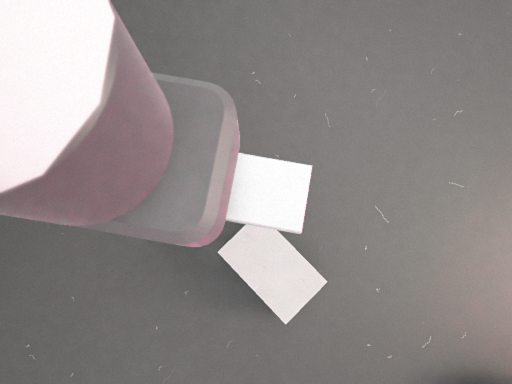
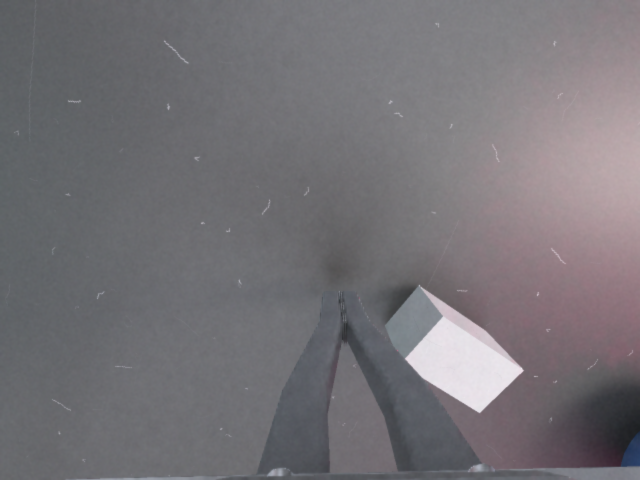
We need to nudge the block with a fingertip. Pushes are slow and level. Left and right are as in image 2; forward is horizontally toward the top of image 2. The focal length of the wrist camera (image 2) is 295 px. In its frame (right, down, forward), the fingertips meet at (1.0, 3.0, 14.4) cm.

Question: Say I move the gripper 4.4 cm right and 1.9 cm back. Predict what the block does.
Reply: It slides along with almost no turn.

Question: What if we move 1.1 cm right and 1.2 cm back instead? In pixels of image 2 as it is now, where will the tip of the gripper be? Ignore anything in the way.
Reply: (360, 322)

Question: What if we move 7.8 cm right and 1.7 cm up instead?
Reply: (520, 318)

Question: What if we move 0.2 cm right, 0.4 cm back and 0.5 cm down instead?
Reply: (342, 304)
